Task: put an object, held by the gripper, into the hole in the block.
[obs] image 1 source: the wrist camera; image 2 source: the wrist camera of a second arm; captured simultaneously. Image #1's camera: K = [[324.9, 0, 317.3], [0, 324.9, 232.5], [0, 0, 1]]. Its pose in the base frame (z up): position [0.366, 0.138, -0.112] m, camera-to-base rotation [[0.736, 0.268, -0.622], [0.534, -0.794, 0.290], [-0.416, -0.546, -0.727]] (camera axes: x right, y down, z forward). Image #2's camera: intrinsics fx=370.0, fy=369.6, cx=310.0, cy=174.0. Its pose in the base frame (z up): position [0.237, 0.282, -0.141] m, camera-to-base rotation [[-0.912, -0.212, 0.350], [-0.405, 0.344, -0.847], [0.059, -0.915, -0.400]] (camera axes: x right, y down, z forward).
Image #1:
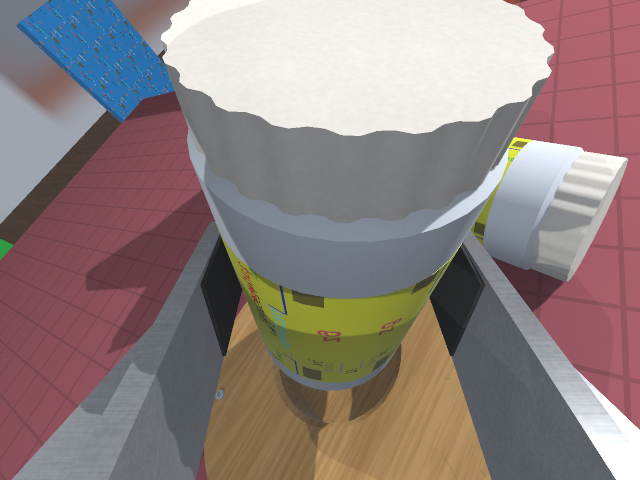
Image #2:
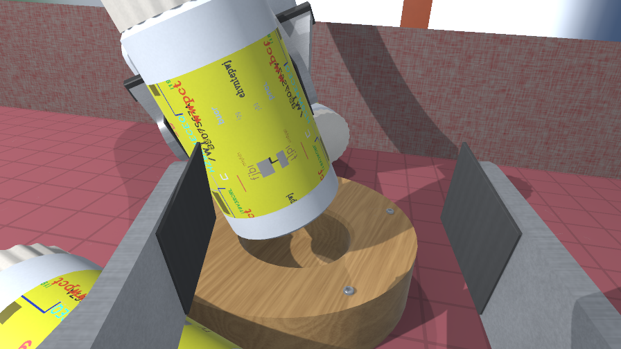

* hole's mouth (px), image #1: (332, 349)
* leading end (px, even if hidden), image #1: (330, 317)
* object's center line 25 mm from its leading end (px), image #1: (332, 285)
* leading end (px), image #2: (285, 203)
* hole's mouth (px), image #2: (296, 231)
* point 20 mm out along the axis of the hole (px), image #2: (298, 194)
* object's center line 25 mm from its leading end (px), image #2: (262, 156)
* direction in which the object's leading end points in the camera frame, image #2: [0.35, 0.82, 0.45]
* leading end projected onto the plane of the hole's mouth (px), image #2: (284, 238)
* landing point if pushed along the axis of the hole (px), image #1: (347, 333)

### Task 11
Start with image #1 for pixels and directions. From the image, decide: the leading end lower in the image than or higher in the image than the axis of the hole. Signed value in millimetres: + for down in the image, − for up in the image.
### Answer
-5.5

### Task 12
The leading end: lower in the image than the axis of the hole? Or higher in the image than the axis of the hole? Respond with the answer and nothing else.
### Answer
higher

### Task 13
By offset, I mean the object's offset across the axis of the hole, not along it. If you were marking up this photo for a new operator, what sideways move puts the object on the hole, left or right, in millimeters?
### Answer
Left, 6.9 mm

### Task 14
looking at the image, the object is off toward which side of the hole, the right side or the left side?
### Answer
the right side

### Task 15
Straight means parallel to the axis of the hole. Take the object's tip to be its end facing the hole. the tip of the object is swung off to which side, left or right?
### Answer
left

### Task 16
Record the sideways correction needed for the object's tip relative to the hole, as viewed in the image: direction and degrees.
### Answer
Right, 25°
